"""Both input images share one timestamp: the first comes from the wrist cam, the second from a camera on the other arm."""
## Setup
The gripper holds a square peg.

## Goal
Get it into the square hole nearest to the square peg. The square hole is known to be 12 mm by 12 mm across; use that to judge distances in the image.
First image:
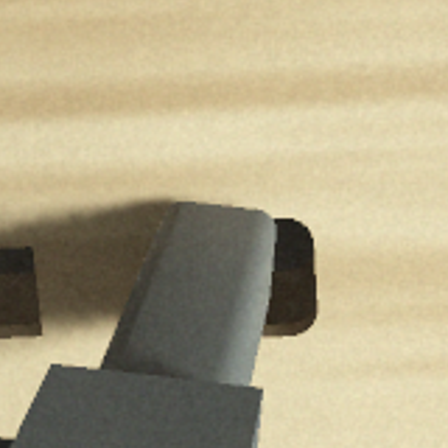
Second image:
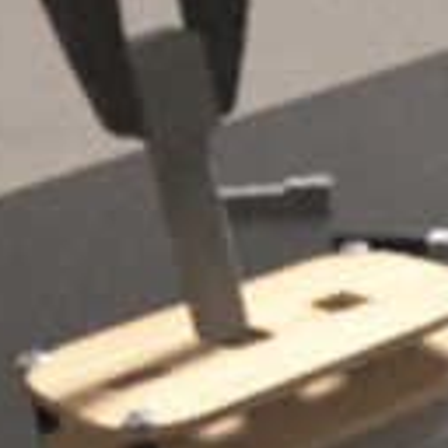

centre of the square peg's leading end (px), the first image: (216, 258)
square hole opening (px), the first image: (252, 279)
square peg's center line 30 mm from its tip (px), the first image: (176, 388)
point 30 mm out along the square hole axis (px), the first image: (249, 410)
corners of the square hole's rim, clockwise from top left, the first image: (185, 223), (312, 216), (319, 334), (194, 341)
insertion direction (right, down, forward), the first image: [-0.01, -0.38, 0.93]
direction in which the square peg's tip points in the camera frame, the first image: [0.06, -0.38, 0.92]
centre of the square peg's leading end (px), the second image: (222, 329)
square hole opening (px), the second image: (243, 338)
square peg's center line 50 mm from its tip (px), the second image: (166, 102)
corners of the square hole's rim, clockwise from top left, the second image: (205, 340), (250, 323), (281, 335), (235, 353)
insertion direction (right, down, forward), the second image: [0.11, 0.90, 0.42]
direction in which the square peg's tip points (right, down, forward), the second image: [0.17, 0.87, 0.46]
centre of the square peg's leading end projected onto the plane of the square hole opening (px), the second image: (223, 339)
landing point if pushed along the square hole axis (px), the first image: (217, 250)

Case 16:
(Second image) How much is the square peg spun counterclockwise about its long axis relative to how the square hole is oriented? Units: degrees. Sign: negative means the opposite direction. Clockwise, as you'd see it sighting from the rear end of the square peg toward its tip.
-9

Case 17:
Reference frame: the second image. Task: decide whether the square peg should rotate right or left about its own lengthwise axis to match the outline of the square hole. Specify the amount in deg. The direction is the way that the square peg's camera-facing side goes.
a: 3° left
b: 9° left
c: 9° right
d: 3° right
c

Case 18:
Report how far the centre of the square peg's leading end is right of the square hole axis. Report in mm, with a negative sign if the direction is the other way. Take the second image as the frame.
-4.3

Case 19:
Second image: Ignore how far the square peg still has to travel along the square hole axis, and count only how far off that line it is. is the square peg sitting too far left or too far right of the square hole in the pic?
too far left

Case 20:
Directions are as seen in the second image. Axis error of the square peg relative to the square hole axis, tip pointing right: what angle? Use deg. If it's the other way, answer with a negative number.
4

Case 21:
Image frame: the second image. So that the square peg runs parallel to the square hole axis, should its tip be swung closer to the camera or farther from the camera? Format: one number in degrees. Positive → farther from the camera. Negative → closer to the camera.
-2

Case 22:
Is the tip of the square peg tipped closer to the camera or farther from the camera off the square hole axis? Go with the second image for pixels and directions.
farther

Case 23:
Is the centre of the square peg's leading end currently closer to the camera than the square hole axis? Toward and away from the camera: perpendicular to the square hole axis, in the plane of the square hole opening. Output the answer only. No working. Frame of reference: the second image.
no

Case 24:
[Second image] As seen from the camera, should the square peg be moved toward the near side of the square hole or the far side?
near

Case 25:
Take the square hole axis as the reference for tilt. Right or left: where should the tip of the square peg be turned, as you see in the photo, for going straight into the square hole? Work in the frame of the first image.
left
